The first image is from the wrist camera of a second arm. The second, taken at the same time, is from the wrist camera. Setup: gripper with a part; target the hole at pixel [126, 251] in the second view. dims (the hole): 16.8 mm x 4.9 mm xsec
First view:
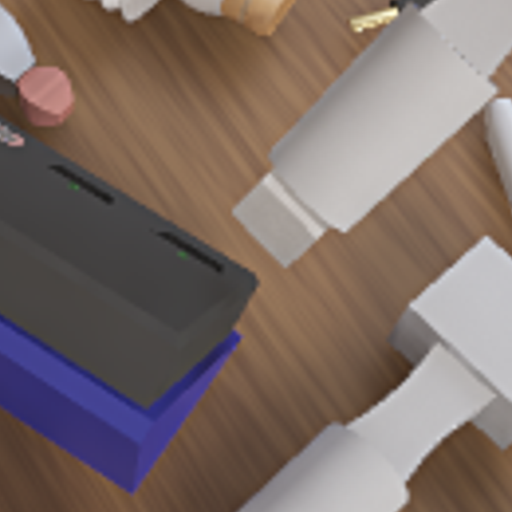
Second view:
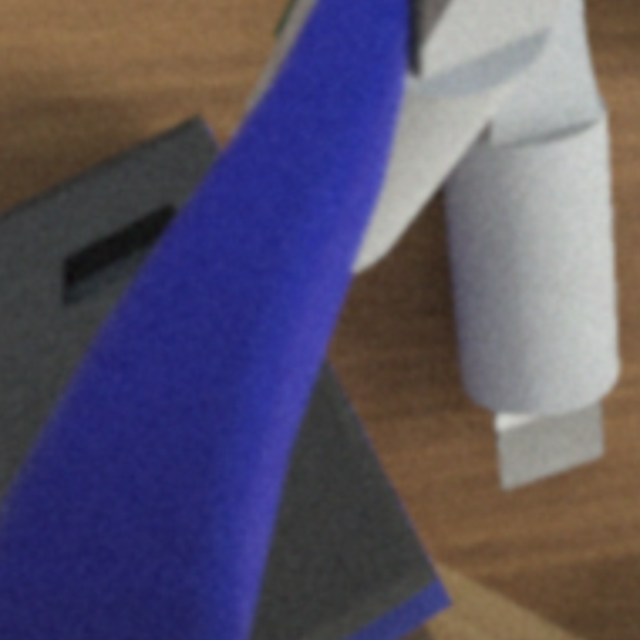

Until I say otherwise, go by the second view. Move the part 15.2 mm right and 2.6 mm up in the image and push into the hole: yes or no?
No. That move goes the wrong way. Tilt the part's tail end 12 degrees left and 9 degrees down in the image, pivoting on its tip. Shift the part 15.2 mm left and 2.6 mm up in the image. Then push it straight in.
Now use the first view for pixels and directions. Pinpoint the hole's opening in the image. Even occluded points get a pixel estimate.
(191, 250)
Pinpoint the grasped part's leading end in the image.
(260, 239)
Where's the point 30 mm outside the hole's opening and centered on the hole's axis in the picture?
(262, 117)
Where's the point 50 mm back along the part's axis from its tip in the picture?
(467, 33)
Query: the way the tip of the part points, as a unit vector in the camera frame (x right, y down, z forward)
[-0.64, 0.63, 0.45]
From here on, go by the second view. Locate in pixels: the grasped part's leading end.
(277, 246)
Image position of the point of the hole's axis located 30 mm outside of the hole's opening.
(121, 163)
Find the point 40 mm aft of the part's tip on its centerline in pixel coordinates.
(406, 39)
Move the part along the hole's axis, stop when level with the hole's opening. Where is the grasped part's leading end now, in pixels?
(269, 278)
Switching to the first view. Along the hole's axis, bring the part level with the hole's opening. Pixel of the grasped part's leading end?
(229, 293)
